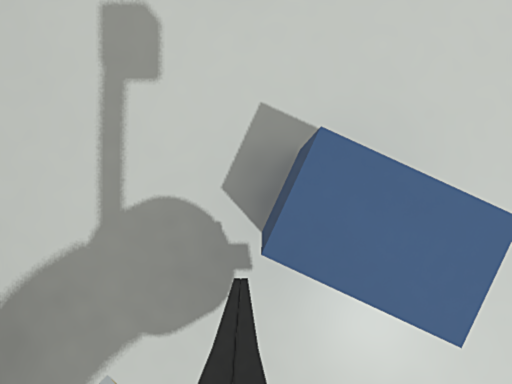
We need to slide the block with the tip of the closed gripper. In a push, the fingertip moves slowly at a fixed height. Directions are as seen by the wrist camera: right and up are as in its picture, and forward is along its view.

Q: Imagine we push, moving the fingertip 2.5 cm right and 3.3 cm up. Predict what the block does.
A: It slides, and turns clockwise by about 20° (seen from above).

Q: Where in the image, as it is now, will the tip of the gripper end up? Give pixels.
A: [293, 222]

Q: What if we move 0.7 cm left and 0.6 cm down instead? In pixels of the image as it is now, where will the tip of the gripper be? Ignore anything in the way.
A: [228, 301]

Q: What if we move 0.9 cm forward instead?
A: [242, 284]
